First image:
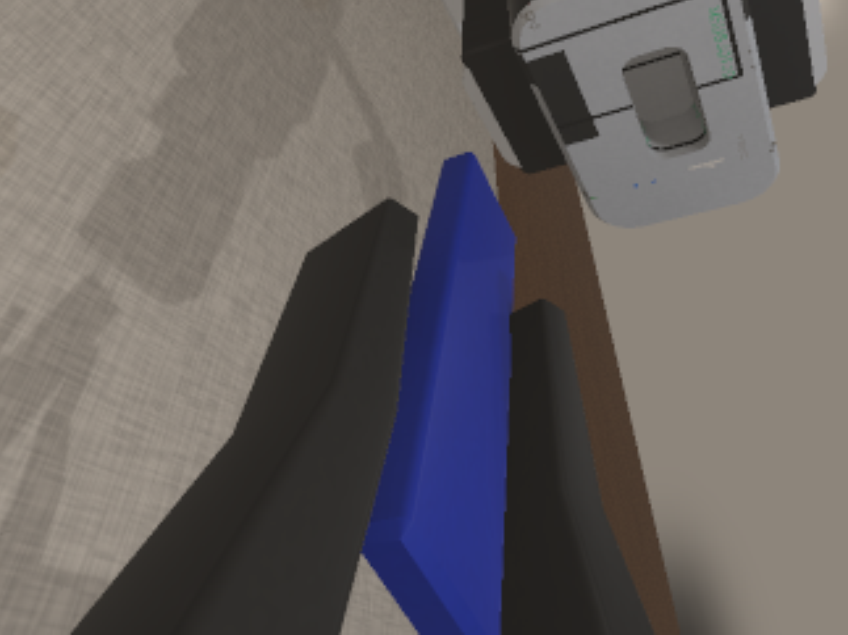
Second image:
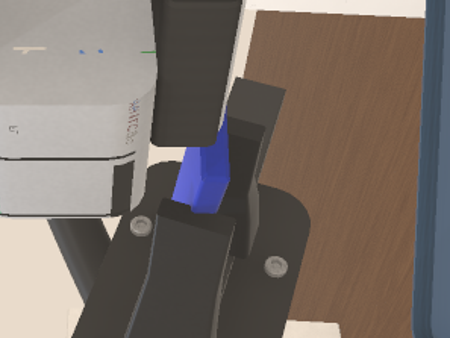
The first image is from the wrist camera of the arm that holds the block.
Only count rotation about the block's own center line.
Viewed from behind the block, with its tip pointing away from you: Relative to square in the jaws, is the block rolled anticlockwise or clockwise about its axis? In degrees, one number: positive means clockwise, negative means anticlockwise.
+20
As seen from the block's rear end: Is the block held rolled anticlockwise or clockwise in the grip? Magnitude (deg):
clockwise, 20°
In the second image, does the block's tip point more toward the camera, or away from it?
toward
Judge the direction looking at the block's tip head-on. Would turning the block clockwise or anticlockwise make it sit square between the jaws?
clockwise
